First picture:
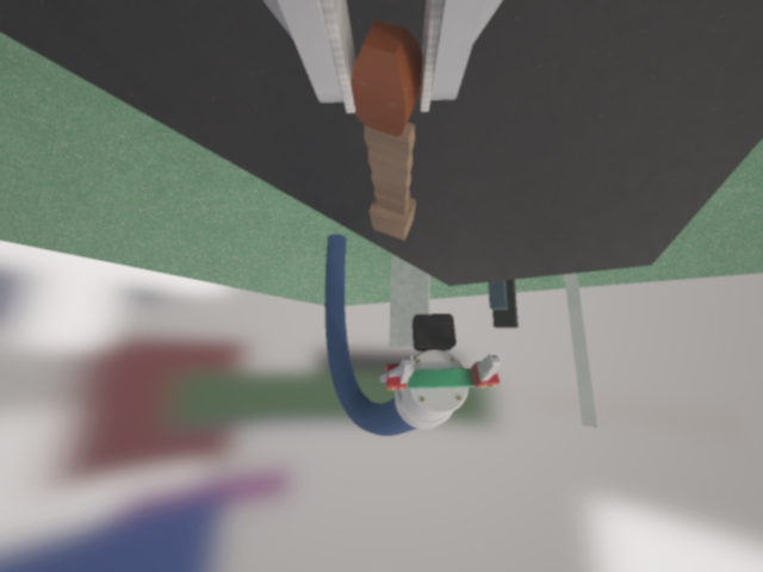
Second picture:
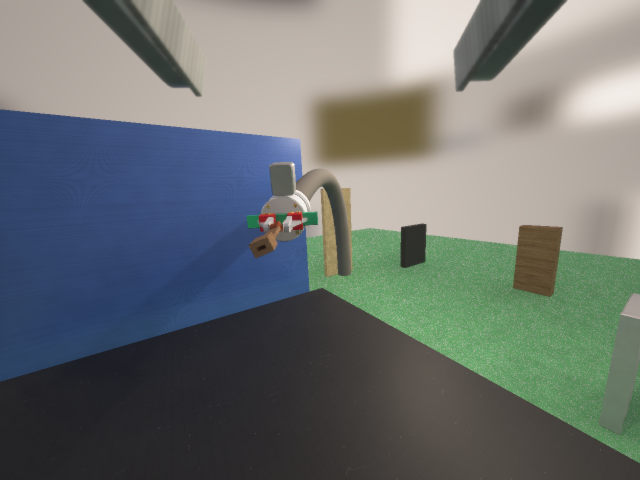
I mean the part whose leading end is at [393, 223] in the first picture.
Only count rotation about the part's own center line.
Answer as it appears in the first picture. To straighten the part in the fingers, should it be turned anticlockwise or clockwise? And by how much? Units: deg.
20 degrees anticlockwise
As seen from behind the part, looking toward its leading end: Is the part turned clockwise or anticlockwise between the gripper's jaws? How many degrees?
20 degrees clockwise
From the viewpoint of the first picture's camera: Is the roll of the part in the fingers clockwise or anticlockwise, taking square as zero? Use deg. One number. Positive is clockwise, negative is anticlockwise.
20
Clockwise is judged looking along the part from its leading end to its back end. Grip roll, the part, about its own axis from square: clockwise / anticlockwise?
anticlockwise
